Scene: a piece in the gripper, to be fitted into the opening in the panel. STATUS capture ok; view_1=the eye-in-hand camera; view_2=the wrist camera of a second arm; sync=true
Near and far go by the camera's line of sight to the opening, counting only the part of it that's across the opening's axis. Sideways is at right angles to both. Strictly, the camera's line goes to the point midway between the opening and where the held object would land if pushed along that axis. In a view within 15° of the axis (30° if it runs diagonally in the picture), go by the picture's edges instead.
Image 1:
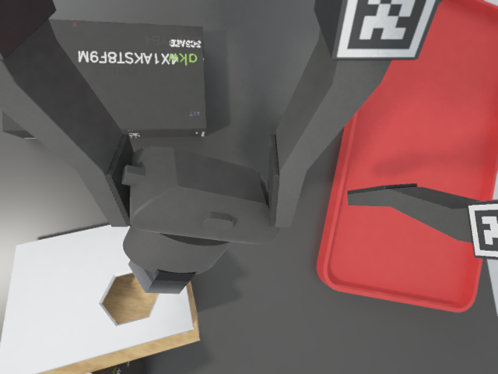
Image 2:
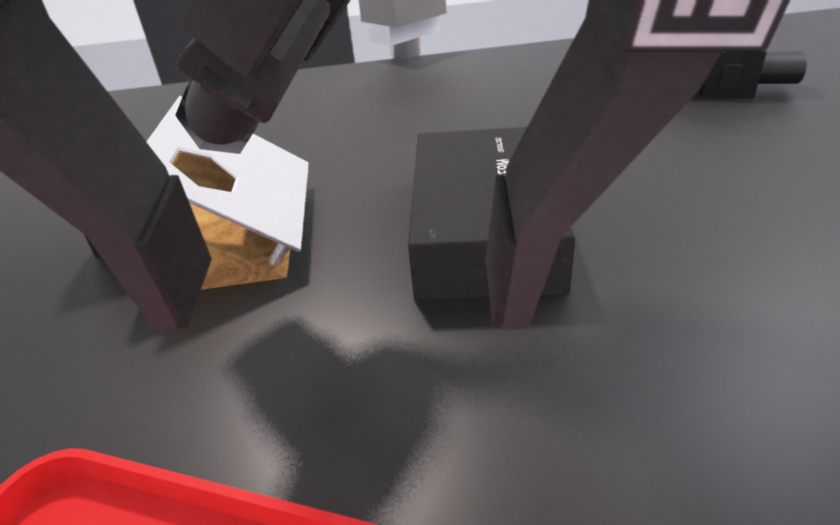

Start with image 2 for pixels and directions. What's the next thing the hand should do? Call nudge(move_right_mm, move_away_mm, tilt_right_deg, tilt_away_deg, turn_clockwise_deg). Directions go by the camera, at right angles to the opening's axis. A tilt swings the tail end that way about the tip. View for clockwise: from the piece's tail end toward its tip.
nudge(4.0, 19.1, -1, 30, -4)
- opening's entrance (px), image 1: (131, 294)
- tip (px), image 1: (160, 268)
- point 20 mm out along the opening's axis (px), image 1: (119, 278)
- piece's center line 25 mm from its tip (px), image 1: (182, 235)
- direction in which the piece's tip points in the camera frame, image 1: [-0.49, 0.65, 0.58]
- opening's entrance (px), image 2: (206, 169)
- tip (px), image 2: (215, 123)
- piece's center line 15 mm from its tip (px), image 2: (228, 99)
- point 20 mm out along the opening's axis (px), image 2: (225, 129)
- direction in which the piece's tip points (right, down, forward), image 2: [-0.56, 0.35, 0.75]
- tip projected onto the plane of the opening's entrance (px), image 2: (185, 185)
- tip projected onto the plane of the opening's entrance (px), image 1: (171, 292)
